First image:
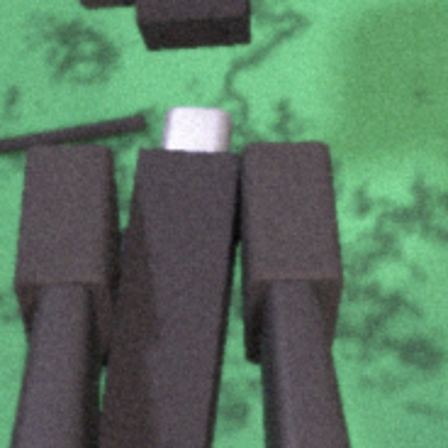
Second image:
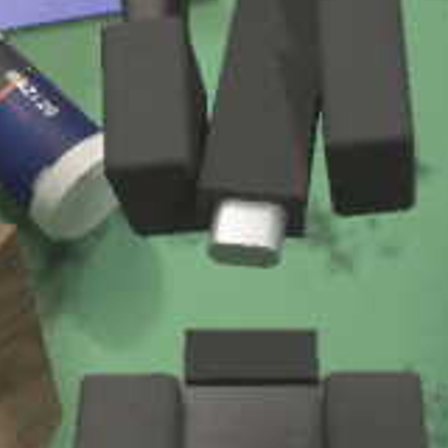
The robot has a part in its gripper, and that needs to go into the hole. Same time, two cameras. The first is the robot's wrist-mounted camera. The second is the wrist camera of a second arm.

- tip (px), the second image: (243, 255)
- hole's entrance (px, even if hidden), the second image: (251, 356)
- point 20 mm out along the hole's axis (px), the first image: (196, 185)
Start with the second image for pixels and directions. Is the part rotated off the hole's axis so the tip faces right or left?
left
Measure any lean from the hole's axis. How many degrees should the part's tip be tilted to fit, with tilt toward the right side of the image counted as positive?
7.1°
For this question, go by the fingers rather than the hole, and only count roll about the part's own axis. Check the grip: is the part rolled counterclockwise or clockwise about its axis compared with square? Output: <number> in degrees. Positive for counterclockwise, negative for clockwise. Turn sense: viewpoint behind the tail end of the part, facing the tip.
7.4
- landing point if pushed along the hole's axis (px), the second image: (242, 334)
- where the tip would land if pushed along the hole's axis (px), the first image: (198, 22)
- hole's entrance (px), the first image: (194, 34)
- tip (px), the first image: (199, 115)
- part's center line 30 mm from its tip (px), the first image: (167, 355)
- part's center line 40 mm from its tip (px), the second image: (283, 16)
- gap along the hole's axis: 12.1 mm
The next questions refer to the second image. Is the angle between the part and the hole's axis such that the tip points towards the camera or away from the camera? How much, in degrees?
away, 6.2°
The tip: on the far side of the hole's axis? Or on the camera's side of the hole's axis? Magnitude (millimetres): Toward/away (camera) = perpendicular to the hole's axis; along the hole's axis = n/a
camera's side, 3.3 mm
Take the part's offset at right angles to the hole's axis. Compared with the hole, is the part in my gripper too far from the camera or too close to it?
It's too close to the camera.
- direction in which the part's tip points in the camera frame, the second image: [-0.12, 0.84, -0.53]
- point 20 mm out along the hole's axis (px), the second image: (251, 230)
